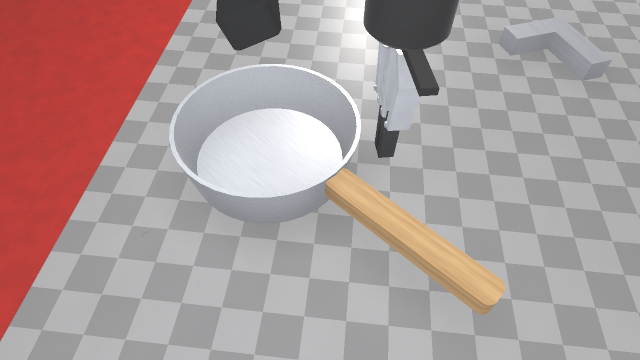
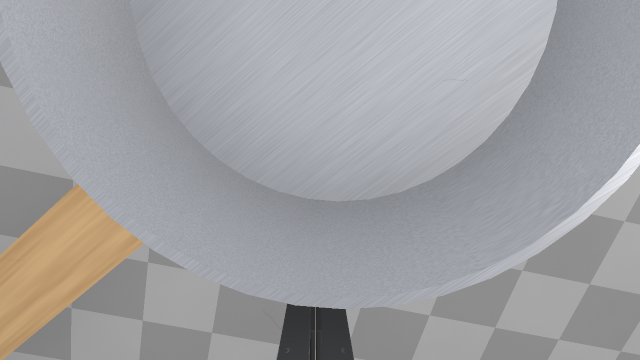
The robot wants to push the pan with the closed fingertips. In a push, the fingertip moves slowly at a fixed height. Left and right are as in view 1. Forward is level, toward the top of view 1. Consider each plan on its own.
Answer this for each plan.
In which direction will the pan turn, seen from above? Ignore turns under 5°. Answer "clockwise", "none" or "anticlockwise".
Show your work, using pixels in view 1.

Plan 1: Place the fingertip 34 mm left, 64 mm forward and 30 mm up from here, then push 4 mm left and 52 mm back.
Center of mass: (276, 153)
Path: (344, 76) to (342, 115)
Looking along the push, its line passes 54 mm left of the center of mass.
Pushing on the left turns it clockwise.
Answer: clockwise

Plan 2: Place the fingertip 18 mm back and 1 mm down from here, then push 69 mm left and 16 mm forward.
Center of mass: (276, 153)
Path: (385, 165) to (305, 151)
Looking along the push, its line passes 13 mm right of the center of mass.
Pushing on the right turns it counterclockwise.
Answer: anticlockwise
